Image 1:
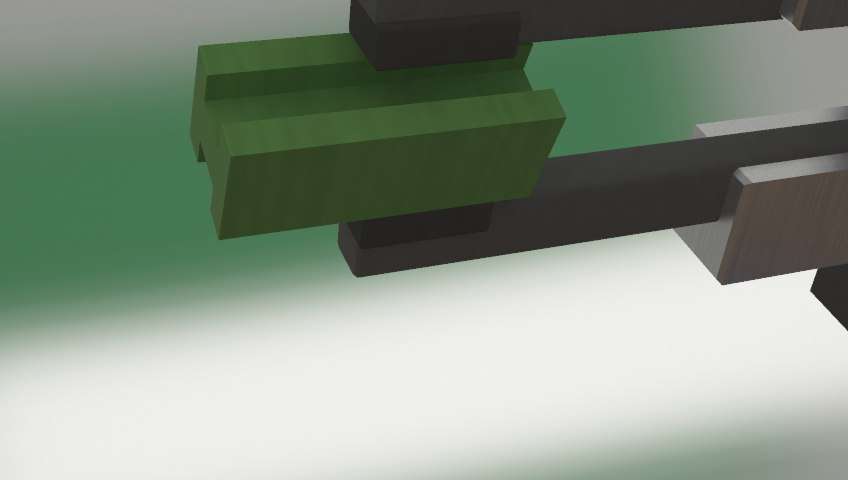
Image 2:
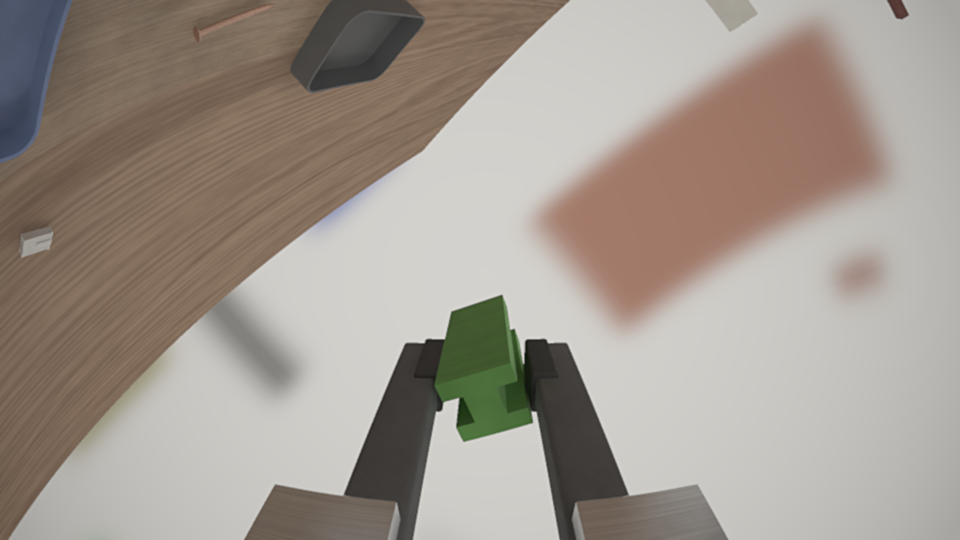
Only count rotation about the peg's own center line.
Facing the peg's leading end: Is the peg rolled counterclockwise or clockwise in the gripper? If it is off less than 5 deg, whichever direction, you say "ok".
clockwise

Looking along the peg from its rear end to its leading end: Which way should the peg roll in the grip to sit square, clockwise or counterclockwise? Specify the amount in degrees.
clockwise, 19.6 deg
